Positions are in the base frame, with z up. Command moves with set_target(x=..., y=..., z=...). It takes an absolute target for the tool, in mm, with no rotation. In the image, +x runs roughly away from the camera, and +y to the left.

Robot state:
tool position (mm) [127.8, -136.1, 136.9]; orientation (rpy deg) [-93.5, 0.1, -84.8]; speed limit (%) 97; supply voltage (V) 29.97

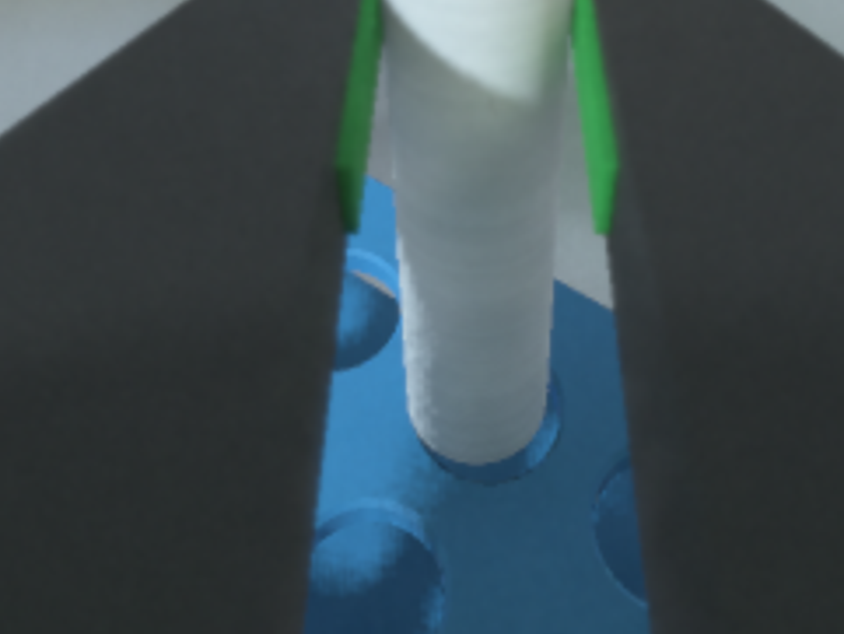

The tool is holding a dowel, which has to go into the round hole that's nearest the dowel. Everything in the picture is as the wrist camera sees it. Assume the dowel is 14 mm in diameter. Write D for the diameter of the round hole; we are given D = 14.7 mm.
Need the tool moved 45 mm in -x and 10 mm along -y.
set_target(x=82.8, y=-146.1, z=136.9)
